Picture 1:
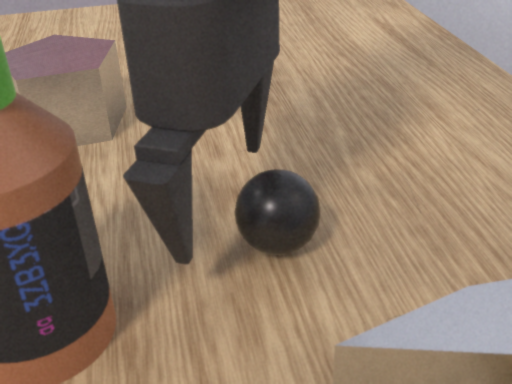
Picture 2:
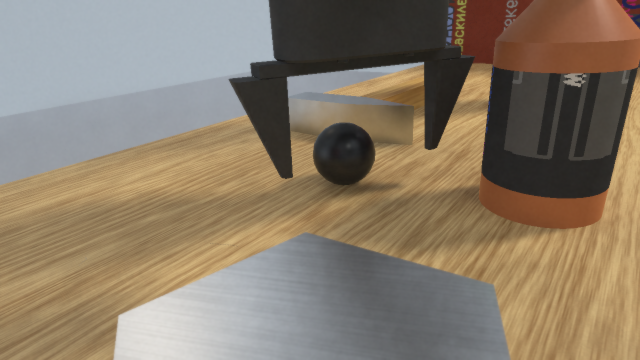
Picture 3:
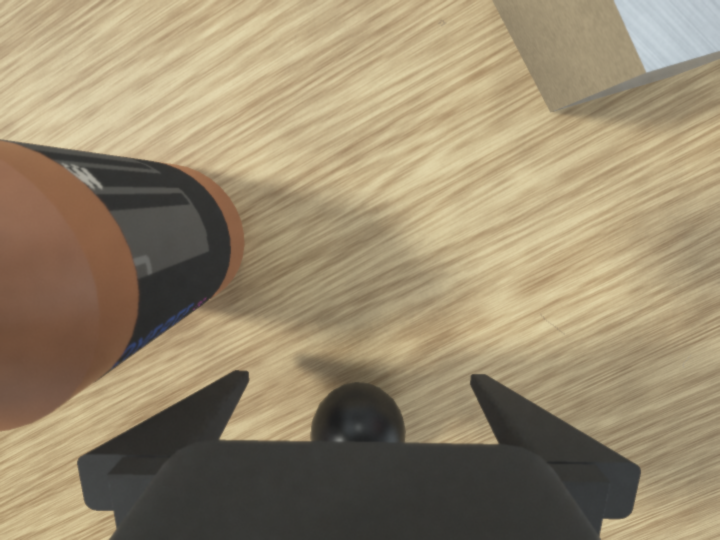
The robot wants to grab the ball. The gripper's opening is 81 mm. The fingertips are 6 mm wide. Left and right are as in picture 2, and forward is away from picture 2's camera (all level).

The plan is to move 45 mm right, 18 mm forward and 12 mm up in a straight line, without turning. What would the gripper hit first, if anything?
Nothing
